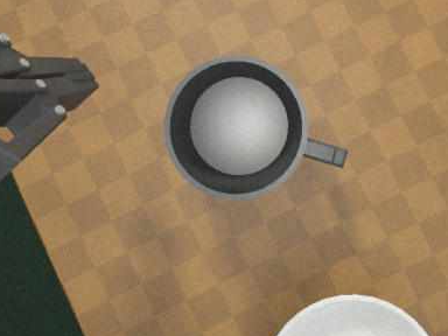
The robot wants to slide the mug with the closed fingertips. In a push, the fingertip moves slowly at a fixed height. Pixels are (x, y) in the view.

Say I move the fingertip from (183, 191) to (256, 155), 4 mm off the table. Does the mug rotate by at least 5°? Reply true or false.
true
